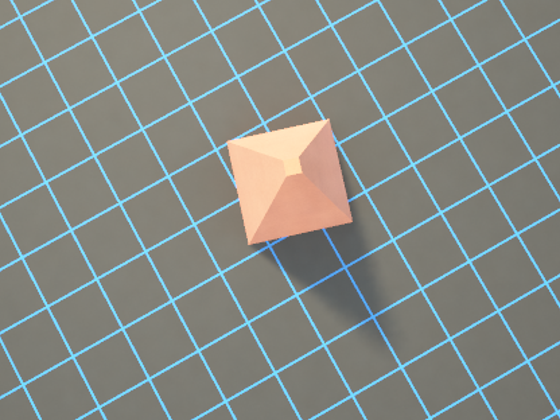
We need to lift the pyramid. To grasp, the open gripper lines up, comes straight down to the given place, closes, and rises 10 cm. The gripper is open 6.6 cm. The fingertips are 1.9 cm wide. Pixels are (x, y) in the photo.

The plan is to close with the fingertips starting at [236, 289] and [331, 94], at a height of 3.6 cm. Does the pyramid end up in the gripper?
Yes
